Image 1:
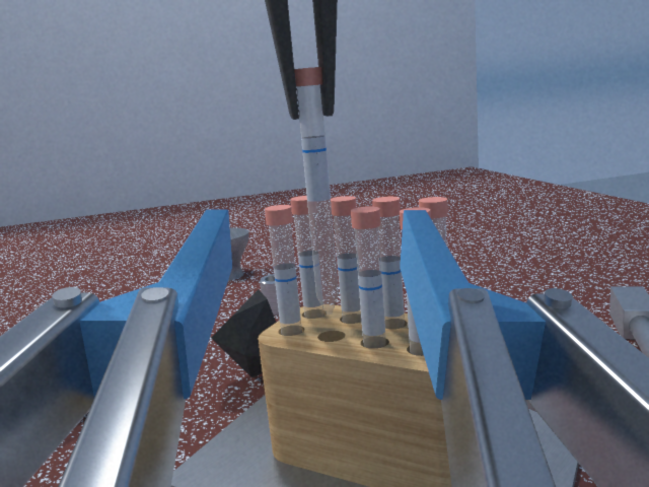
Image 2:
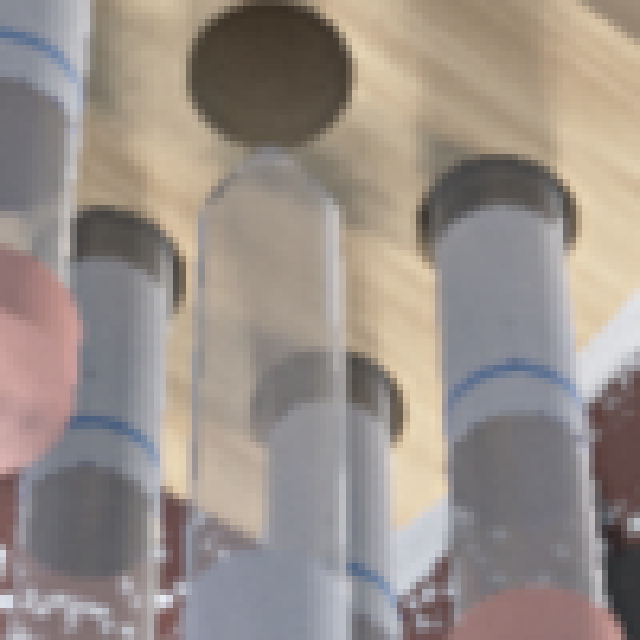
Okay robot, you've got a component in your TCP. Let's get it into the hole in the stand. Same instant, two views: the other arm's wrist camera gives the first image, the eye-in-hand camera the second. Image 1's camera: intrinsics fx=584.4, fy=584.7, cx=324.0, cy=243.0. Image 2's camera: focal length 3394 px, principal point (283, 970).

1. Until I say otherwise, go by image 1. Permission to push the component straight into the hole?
Yes. It's lined up and straight, so slide it straight in.
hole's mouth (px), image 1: (331, 336)
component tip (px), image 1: (329, 313)
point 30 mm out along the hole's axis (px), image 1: (324, 260)
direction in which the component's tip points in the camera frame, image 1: [0.09, 0.96, 0.26]
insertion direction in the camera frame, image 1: [0.09, 0.96, 0.25]
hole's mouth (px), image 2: (270, 75)
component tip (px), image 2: (269, 161)
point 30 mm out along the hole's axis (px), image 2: (268, 351)
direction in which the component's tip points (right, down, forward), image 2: [0.00, -0.70, 0.72]
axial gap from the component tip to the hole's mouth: 8.8 mm
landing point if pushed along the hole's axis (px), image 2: (269, 86)
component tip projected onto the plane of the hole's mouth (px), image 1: (331, 335)
